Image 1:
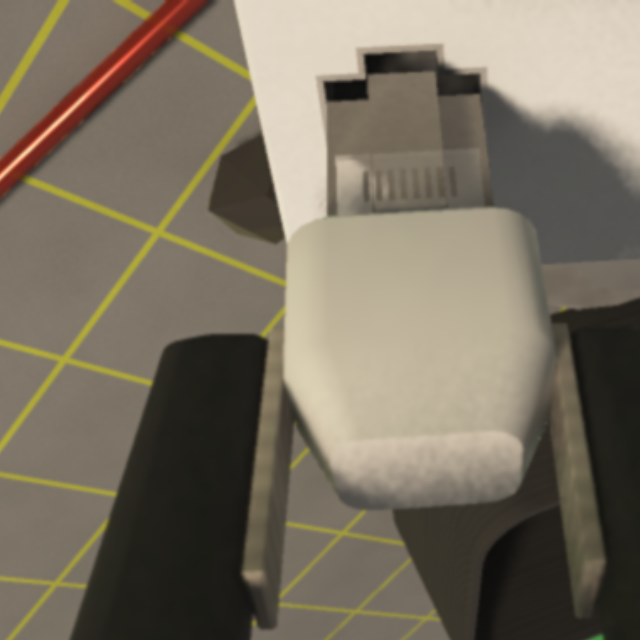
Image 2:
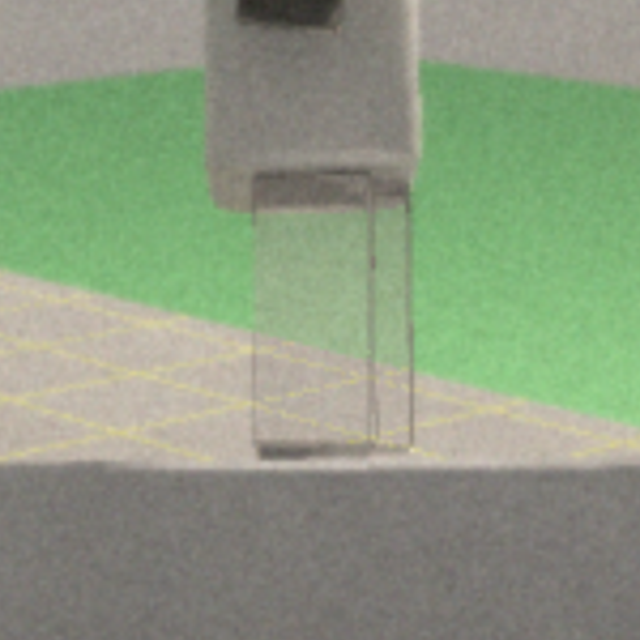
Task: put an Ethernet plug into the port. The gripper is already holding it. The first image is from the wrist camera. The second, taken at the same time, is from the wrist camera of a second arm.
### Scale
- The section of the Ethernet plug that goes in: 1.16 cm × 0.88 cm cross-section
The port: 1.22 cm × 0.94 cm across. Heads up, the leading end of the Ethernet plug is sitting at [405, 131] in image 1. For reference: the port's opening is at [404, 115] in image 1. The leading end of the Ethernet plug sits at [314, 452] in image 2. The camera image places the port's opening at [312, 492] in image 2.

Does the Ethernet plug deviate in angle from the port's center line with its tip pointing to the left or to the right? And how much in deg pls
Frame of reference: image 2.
0°
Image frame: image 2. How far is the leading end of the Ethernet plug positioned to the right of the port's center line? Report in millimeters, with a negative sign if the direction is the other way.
0.2
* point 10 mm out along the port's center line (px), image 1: [410, 201]
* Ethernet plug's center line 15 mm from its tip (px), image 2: [311, 189]
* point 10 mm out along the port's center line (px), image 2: [309, 315]
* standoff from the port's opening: 2.2 mm
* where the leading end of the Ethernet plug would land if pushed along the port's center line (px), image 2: [314, 492]
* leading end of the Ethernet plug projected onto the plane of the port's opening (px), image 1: [404, 113]
